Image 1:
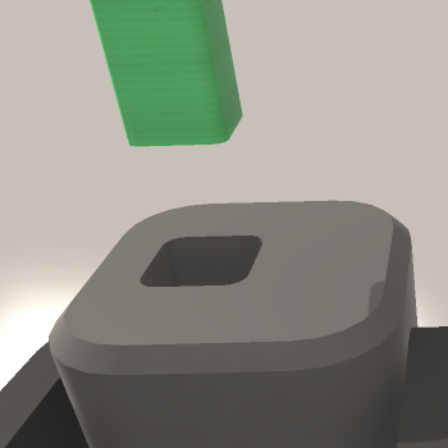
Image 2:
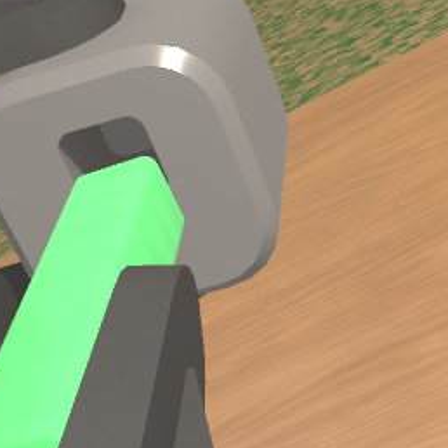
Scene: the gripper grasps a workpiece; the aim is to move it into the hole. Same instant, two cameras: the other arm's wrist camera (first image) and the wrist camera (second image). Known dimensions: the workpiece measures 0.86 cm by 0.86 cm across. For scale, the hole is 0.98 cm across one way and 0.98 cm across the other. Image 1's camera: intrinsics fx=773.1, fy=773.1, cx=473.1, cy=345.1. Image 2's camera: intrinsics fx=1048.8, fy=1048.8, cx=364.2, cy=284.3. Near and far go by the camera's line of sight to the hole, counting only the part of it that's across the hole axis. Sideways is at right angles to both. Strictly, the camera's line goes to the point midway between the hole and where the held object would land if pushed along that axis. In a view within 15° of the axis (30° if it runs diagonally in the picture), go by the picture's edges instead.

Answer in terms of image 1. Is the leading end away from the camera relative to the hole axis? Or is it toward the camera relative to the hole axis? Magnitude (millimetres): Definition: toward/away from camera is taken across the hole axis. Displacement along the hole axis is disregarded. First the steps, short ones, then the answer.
Image 1: leading end at (187, 128), hole at (203, 259)
Image 2: leading end at (130, 203), hole at (113, 165)
Let g be the gap along the axis, d the offset away from image 1's camera, and s the offset to the right in image 1
s ≈ 1.3 mm
In image 1 it looks 11.7 mm out along the axis: 0.9 g + 0.44 d = 11.7
In image 2 it looks 2.9 mm out along the axis: 0.47 g - 0.79 d + 0.39 s = 2.9
Solving: g = 11.2 mm, d = 3.6 mm
So: Away, 3.6 mm

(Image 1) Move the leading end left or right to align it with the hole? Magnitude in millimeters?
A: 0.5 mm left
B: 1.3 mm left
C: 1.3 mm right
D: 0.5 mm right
B

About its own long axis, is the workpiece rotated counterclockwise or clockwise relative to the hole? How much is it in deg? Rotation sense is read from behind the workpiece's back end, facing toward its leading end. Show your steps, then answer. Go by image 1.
Across its leading end, its midline runs from (139, 130) to (236, 127)
Matched to the hole, that would run from (139, 129) to (235, 127)
So it's rolled about 2° counterclockwise
So: Counterclockwise, 2°

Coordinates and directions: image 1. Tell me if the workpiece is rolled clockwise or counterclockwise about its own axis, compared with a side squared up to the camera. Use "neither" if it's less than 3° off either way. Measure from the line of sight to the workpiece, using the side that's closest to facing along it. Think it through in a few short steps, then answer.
Across its leading end, its midline runs from (139, 130) to (236, 127)
Square to the camera, that would run from (137, 134) to (236, 122)
So it's rolled about 18° clockwise
So: Clockwise

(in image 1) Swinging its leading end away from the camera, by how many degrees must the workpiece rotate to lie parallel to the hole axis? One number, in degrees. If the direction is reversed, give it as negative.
0

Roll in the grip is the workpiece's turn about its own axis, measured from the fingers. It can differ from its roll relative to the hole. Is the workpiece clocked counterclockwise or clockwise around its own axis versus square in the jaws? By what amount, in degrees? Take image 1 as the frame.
Counterclockwise, 18°
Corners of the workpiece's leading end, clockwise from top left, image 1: (153, 114), (245, 112), (226, 144), (124, 147)
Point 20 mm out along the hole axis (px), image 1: (149, 37)
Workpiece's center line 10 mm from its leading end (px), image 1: (161, 10)
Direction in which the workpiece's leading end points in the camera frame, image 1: [0.01, 0.82, 0.57]
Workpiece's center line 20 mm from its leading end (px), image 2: (91, 318)
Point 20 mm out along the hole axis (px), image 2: (74, 260)
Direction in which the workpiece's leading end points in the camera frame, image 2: [-0.03, -0.54, 0.84]
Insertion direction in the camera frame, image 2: [-0.02, -0.53, 0.85]
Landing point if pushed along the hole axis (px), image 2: (147, 155)
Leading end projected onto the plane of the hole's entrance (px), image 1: (214, 240)

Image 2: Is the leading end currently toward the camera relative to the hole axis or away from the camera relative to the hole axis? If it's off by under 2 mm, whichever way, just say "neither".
Toward

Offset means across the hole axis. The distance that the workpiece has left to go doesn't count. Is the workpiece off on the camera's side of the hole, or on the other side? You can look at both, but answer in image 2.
the camera's side
